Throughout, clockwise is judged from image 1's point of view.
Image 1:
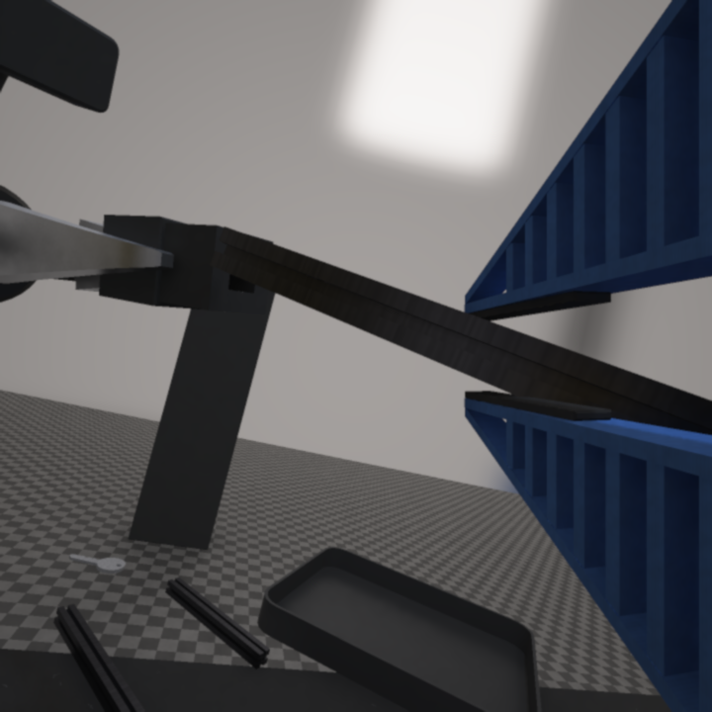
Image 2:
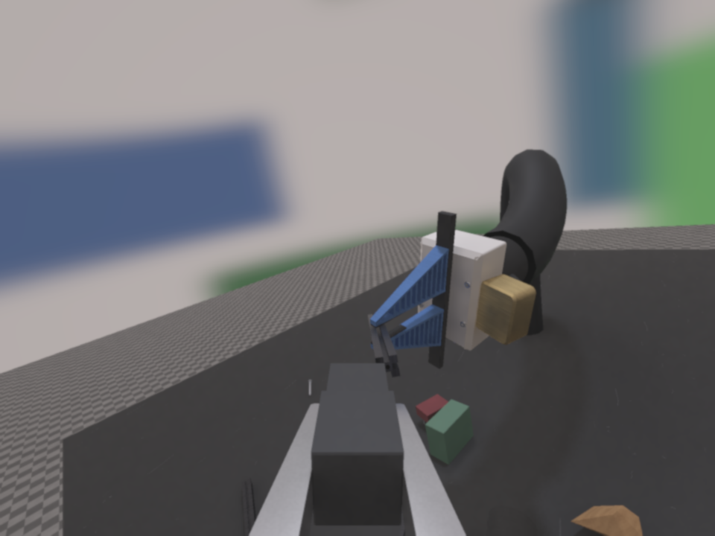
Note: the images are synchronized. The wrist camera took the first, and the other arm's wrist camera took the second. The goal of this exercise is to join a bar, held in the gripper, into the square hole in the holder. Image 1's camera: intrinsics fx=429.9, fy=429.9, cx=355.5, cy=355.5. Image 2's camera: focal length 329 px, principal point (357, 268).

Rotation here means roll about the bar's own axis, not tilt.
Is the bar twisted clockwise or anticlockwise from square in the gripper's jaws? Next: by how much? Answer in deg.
7° clockwise

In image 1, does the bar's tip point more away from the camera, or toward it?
away

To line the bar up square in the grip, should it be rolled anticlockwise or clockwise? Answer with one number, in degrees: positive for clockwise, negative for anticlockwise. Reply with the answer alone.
-7

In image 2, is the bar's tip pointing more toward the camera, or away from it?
toward
